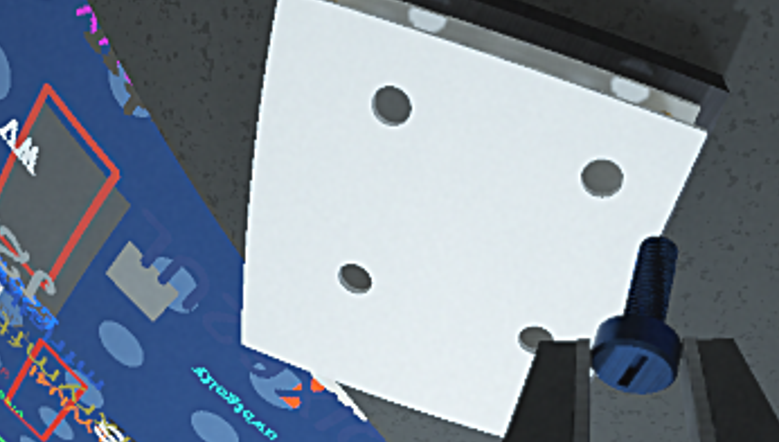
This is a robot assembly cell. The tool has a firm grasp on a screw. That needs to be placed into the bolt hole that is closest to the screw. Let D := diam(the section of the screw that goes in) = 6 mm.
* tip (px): [658, 249]
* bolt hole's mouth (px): [602, 178]
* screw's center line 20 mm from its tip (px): [635, 356]
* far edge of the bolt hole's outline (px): [602, 197]
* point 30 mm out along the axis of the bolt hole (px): [594, 274]
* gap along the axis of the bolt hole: 0.0214 m
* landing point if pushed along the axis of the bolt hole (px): [654, 185]
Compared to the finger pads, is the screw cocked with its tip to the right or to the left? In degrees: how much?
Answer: right, 12°
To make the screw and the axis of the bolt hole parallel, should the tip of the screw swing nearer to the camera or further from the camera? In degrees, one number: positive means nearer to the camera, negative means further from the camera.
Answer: -13
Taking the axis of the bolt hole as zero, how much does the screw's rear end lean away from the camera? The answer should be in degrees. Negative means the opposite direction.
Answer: 13
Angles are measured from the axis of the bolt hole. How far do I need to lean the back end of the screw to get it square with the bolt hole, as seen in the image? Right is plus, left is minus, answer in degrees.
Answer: 10°
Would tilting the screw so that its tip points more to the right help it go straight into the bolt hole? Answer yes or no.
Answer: no
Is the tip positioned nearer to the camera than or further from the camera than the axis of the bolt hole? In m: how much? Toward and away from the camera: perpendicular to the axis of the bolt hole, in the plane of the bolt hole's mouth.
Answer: further, 0.0012 m
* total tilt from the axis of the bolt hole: 16°
